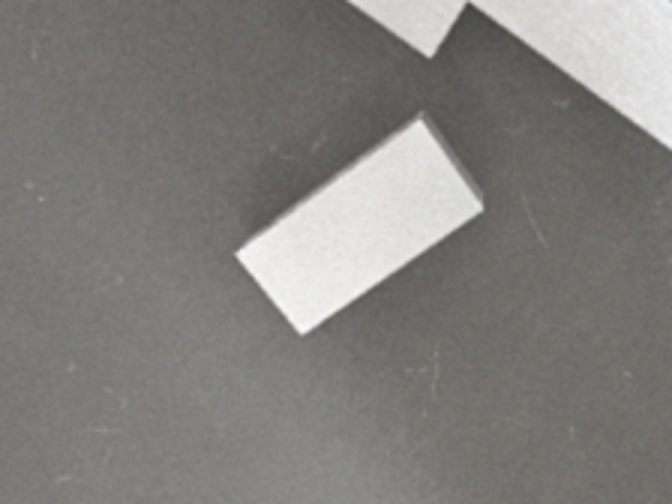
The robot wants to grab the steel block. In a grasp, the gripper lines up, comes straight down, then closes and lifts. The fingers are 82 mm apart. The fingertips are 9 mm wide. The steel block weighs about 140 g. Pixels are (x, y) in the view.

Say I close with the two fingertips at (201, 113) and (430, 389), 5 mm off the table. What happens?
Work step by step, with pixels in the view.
Way in: clear.
The fingers overlap it by 10 mm from their tips.
Width at the pads: 22 mm
Once gripped, the pads press on it head-on.
Weight: about 140 g
Center of mass: (362, 223), 13 mm horizontally from the middle of where it's gripped
The pads can hold that.
Answer: It's held firmly, and lifts cleanly.
